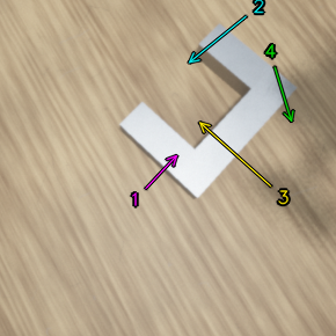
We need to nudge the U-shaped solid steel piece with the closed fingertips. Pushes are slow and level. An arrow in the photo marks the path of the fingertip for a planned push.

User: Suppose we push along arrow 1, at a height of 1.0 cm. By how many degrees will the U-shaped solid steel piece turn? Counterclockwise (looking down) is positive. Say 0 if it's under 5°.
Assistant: 0
